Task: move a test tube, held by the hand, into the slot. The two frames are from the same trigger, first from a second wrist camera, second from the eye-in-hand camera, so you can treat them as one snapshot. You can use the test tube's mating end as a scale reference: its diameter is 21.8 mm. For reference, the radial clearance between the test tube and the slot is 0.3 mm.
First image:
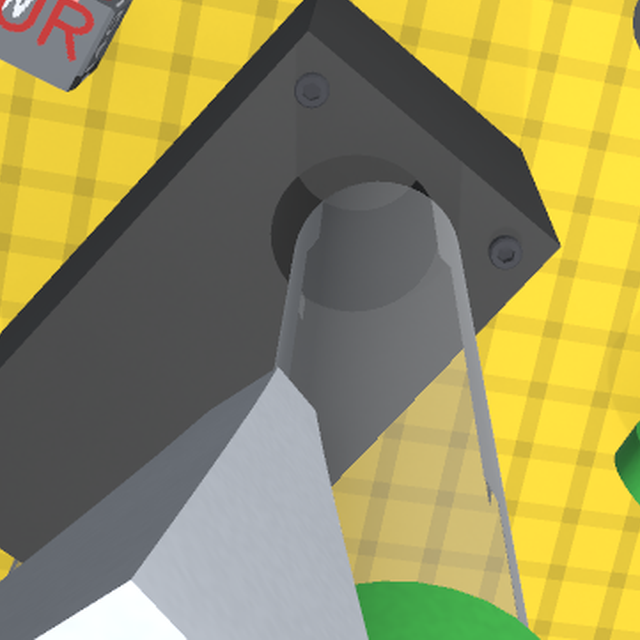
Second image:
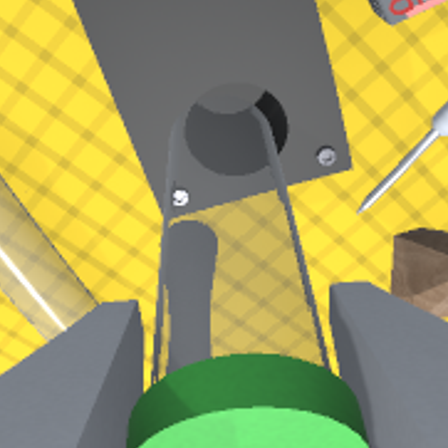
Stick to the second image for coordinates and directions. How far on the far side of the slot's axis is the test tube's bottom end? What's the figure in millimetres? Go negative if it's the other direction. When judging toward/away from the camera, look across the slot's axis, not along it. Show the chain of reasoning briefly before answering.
The second image: leading end at (221, 141), slot at (236, 130)
The first image: leading end at (377, 256), slot at (355, 234)
Let g be the gap along the axis, d the offset away from the second image's camera, and s the offset to the right in the second image
s ≈ -3.6 mm
In the second image it looks 1.6 mm out along the axis: 0.41 g + 0.91 d + 0.03 s = 1.6
In the first image it looks 2.8 mm out along the axis: 0.39 g - 0.61 d - 0.69 s = 2.8
Solving: g = 2.2 mm, d = 0.9 mm
Answer: 0.9
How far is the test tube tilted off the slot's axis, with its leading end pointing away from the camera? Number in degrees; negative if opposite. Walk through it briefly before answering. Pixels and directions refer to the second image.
Leading end at (221, 141)
50 mm back along its center line: (233, 289)
If it were straight, that would be at (237, 290)
The difference has a component of 1.7 px nearer to the camera
At about 5.4 px/mm, that's 1.7 / 5.4 = 0.3 mm
Its tail end leans asin(0.3 / 50) = 0° that way
Answer: 0
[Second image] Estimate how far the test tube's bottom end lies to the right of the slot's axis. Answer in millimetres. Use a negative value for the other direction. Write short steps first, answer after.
Leading end at (221, 141), slot at (236, 130)
Gap along the axis ≈ 2.2 mm
Pushed straight in, it lands at (220, 136)
Its miss has a component of 16.6 px to the left
Scale that way ≈ 4.64 px/mm
Offset = 16.6 / 4.64 = 3.6 mm
Answer: -3.6
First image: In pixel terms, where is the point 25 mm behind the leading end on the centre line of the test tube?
(377, 353)
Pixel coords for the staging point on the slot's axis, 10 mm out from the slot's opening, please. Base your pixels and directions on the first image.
(353, 266)
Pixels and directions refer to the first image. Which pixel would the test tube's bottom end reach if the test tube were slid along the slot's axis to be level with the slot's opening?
(377, 249)
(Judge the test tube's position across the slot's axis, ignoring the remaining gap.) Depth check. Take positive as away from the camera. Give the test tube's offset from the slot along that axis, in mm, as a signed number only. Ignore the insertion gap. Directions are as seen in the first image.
+2.2
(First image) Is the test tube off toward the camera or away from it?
away
